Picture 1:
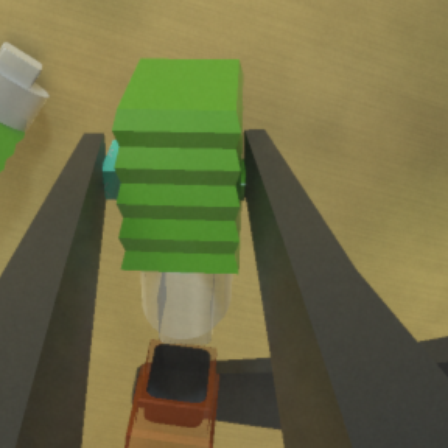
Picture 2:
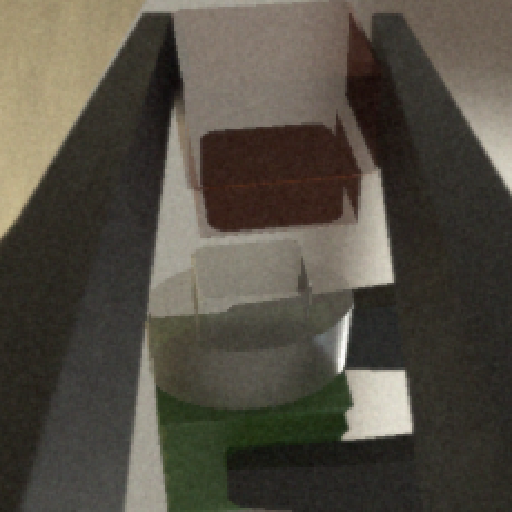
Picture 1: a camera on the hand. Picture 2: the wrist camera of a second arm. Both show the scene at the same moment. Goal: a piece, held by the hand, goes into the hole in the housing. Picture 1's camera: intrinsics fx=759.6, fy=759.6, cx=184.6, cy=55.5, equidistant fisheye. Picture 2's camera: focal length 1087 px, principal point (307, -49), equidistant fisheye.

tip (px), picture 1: (187, 321)
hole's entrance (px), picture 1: (179, 372)
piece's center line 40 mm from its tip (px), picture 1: (184, 135)
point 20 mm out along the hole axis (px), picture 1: (190, 294)
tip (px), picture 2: (251, 268)
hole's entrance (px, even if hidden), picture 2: (270, 198)
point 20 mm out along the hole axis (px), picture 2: (268, 311)
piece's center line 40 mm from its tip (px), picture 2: (246, 431)
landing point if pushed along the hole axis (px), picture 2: (251, 201)
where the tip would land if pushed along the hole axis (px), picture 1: (181, 364)

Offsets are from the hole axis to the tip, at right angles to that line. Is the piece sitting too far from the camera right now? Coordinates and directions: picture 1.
Yes

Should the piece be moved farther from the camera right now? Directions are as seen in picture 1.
No

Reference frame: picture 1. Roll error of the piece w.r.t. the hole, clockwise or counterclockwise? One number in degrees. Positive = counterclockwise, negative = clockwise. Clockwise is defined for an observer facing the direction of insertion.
0

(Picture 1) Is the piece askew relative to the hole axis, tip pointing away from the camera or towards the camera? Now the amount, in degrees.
0°

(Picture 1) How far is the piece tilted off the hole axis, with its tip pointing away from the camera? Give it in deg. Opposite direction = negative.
0

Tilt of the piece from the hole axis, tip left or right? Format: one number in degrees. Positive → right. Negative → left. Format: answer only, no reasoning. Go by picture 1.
7

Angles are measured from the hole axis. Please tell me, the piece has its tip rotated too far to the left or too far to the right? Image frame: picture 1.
Too far to the right.

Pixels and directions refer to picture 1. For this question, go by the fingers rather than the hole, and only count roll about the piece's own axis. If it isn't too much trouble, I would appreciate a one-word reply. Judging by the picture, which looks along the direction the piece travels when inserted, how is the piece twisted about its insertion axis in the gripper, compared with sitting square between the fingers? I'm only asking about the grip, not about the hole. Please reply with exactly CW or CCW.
CW
